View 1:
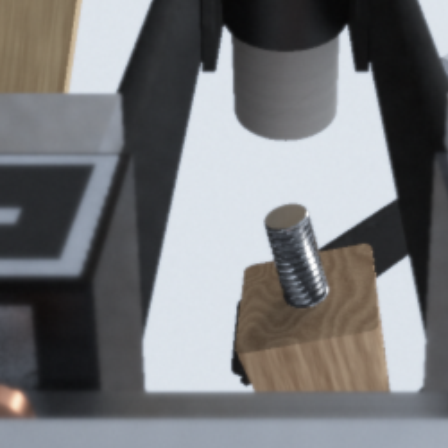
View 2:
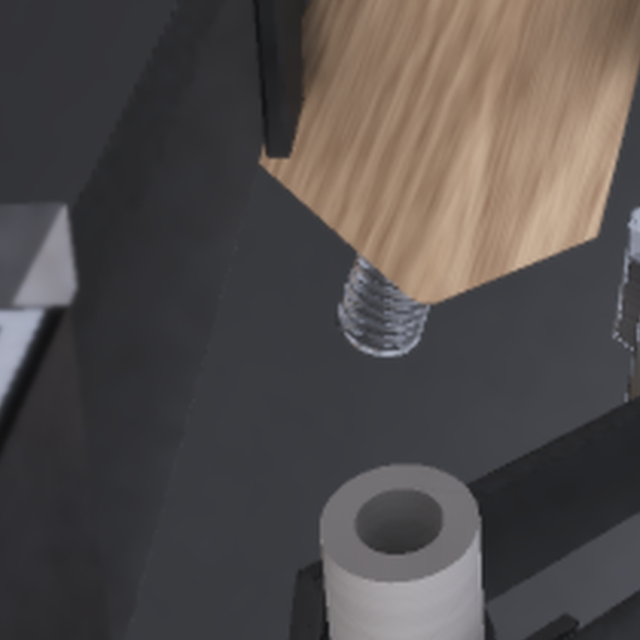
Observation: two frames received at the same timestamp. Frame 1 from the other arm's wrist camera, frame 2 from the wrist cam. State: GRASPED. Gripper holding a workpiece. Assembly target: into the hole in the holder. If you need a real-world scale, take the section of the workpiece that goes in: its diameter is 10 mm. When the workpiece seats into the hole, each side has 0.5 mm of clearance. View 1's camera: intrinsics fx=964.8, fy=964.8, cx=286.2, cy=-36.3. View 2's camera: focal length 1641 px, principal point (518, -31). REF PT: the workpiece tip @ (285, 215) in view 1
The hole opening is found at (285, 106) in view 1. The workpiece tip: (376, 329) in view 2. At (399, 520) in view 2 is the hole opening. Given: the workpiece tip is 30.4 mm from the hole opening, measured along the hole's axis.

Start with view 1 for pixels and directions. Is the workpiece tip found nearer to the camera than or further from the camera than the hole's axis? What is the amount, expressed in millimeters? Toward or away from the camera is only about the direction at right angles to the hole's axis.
Further, 1.4 mm
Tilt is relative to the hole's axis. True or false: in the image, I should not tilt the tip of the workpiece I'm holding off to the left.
True
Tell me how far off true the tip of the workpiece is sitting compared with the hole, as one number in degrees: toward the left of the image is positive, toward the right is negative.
13°
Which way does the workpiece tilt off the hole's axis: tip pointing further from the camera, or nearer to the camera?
Further
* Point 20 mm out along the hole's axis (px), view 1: (285, 183)
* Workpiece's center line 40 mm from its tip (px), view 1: (327, 370)
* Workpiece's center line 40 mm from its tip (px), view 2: (477, 35)
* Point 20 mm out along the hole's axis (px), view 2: (390, 394)
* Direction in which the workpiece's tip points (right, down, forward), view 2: [-0.30, 0.86, 0.41]
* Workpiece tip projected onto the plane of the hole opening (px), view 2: (391, 527)
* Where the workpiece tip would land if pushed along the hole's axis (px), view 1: (285, 101)
